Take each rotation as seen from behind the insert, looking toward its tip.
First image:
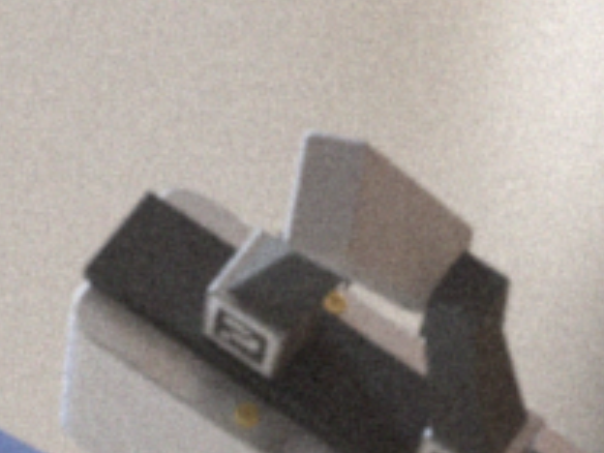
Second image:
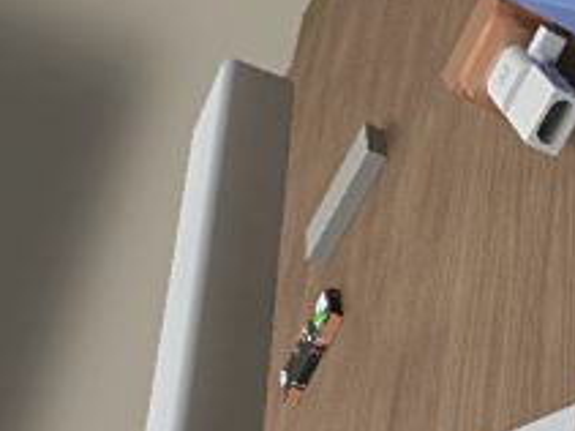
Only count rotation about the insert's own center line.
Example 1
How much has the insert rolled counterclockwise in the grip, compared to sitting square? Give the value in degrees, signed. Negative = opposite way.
-23
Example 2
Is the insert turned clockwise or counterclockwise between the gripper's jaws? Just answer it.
clockwise
